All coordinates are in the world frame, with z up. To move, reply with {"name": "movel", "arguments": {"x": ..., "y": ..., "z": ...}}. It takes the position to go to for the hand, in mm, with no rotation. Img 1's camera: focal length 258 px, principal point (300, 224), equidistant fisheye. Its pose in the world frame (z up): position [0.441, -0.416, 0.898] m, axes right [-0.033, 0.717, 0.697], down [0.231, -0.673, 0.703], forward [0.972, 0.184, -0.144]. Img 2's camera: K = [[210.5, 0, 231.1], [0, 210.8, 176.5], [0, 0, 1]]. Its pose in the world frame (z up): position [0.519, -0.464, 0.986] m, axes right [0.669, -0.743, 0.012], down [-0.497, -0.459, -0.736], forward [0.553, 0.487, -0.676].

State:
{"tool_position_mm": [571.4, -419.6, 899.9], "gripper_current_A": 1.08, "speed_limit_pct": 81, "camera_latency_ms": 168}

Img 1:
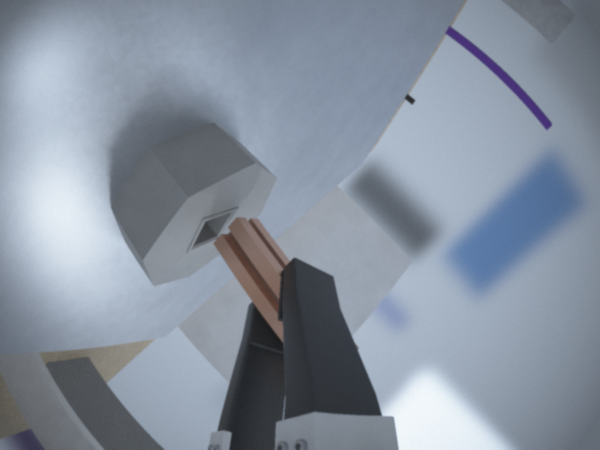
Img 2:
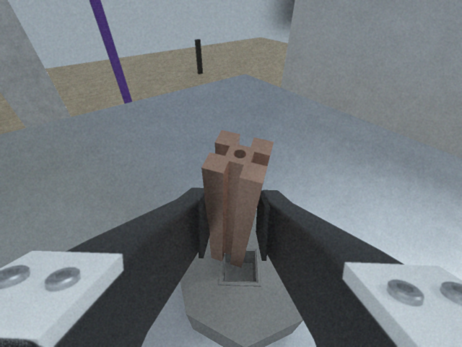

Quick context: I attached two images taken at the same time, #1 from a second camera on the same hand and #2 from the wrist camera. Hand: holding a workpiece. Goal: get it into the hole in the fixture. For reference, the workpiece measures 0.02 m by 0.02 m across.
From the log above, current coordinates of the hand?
[571.4, -419.6, 899.9]
